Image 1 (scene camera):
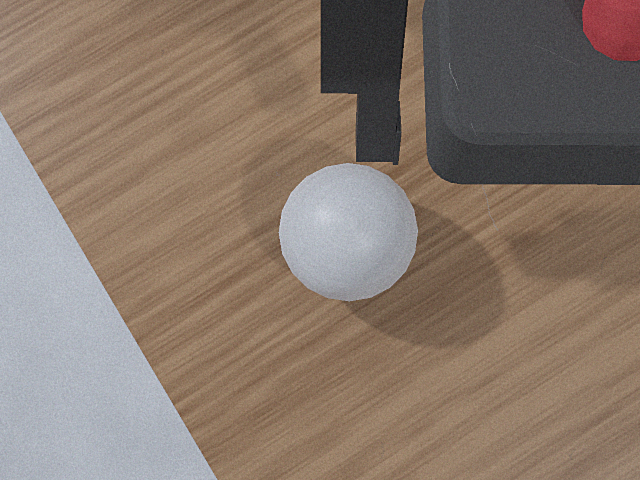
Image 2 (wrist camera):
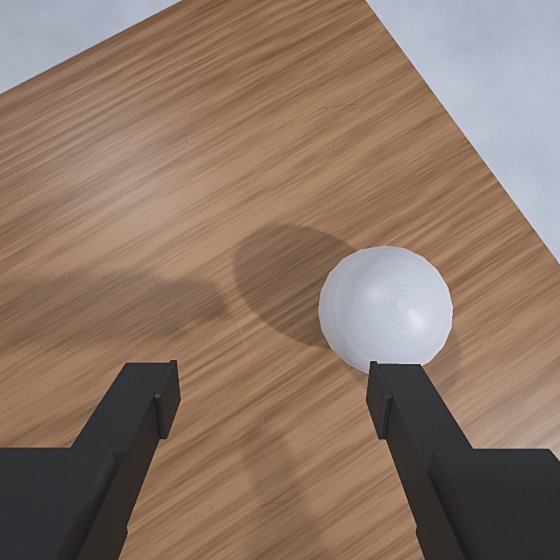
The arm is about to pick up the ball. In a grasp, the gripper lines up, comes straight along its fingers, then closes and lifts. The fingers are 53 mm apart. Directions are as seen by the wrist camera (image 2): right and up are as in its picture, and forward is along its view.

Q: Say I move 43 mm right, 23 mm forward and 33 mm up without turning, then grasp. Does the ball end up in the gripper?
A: No.

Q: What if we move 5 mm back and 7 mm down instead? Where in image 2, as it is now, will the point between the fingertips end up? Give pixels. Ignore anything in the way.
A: [273, 411]

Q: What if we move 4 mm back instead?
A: [273, 384]

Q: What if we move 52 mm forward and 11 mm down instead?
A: [275, 373]
